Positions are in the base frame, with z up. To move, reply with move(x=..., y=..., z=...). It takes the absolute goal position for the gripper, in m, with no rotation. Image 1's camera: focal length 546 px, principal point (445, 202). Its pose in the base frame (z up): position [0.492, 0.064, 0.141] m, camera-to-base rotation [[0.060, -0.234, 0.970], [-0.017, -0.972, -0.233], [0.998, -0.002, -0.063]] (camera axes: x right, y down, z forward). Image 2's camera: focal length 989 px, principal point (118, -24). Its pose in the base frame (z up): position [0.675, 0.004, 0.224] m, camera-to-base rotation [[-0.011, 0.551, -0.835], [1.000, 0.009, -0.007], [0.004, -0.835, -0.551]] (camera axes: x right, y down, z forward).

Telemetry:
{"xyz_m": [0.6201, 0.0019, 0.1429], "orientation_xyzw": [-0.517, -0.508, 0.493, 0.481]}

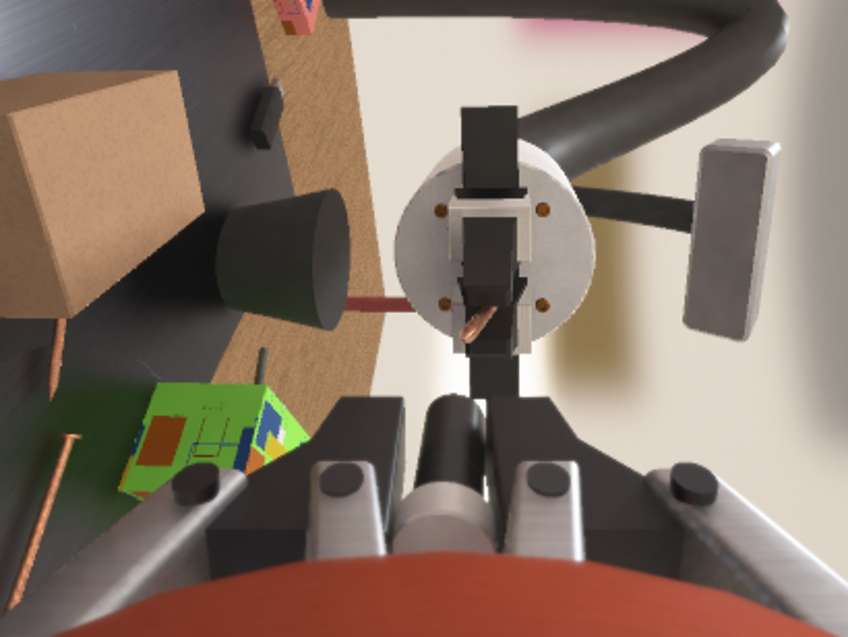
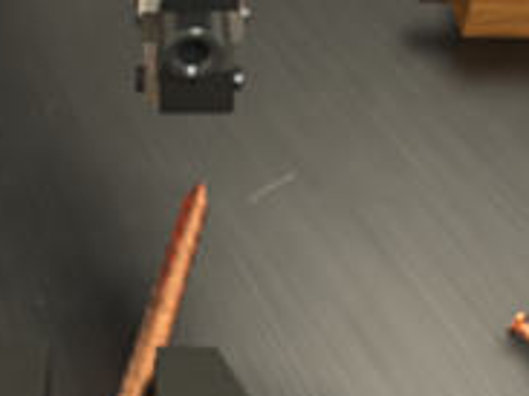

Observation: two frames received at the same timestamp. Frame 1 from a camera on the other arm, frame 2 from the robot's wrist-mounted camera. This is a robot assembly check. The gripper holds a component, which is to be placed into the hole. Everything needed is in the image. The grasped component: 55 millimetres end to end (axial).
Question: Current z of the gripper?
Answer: 0.1429

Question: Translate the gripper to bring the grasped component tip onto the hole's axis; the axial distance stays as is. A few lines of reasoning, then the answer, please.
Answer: Now at [0.6201, 0.0019, 0.1429]
Move by [0.0000, 0.0003, -0.0002]
x: 0.6201 + 0.0000 = 0.6201
y: 0.0019 + 0.0003 = 0.0022
z: 0.1429 - 0.0002 = 0.1427
Answer: move(x=0.6201, y=0.0022, z=0.1427)
